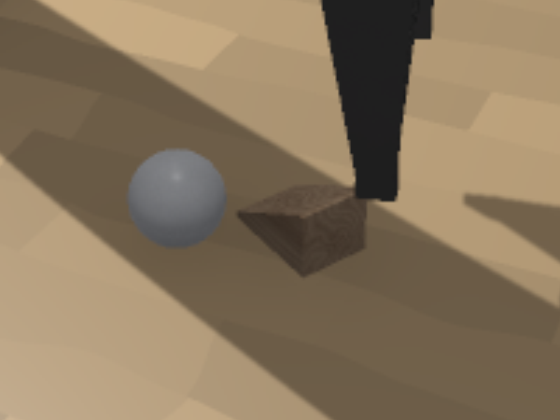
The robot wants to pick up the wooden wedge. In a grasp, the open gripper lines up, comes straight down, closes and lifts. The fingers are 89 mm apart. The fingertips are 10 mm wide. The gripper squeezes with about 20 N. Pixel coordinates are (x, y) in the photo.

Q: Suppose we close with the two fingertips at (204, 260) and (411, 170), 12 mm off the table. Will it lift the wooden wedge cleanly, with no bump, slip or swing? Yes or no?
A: Yes
